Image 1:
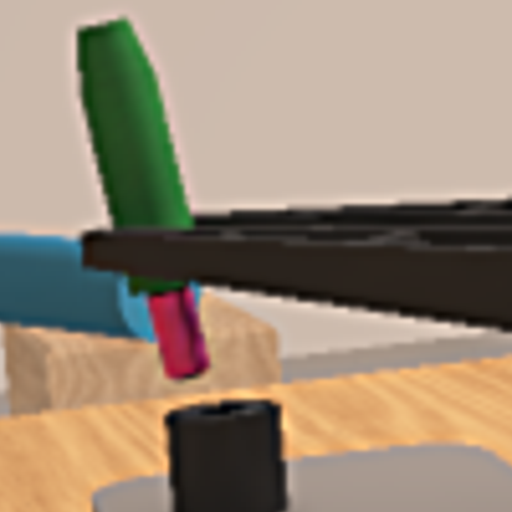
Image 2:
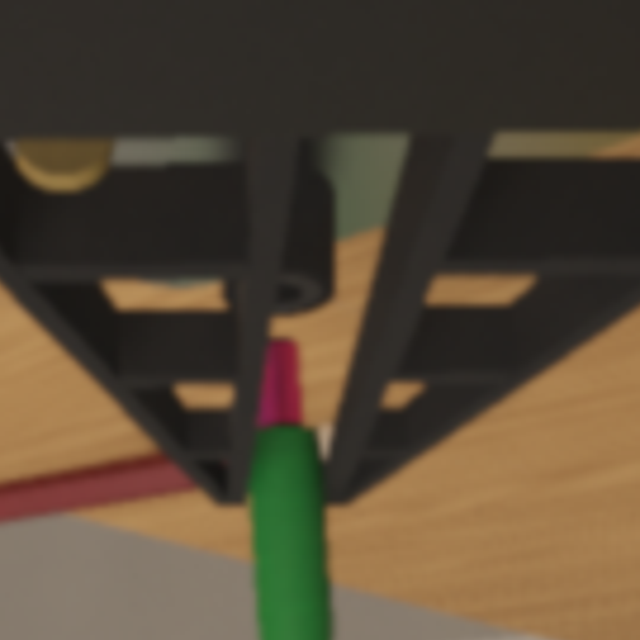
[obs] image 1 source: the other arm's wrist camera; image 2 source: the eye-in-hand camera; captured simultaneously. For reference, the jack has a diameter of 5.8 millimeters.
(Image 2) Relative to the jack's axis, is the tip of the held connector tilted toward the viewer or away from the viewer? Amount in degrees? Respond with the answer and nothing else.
8° toward
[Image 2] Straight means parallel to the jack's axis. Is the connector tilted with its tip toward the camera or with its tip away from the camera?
It's tilted 8° with its tip toward the camera.
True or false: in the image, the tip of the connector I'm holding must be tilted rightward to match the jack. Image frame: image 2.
True
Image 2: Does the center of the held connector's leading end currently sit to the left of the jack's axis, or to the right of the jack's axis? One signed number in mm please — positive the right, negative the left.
-0.4
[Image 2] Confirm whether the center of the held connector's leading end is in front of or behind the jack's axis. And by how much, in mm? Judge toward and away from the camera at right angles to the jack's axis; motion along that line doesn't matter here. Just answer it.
4.0 mm behind
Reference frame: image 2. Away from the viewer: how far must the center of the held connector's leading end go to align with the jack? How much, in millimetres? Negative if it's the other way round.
-4.0
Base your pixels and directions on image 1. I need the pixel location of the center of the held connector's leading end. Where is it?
x=189, y=377
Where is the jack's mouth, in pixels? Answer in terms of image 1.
x=222, y=410
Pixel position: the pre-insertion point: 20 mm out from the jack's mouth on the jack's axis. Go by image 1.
x=208, y=238
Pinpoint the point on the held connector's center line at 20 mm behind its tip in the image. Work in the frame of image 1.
x=148, y=209
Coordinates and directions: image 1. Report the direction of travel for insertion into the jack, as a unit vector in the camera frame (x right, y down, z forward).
[0.07, 0.99, 0.13]
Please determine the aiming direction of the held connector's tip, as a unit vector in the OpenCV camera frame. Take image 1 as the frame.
[0.22, 0.97, 0.13]
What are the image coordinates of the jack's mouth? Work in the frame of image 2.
x=278, y=293
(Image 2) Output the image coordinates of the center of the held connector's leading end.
x=275, y=340
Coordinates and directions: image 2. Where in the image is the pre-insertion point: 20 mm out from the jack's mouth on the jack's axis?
x=280, y=462
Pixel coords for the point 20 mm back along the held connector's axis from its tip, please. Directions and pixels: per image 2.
x=287, y=509
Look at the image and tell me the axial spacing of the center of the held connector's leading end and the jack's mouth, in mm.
3.8
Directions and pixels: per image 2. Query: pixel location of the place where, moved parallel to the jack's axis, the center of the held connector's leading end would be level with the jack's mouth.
x=275, y=309
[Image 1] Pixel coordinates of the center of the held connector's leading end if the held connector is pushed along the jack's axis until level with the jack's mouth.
x=192, y=409
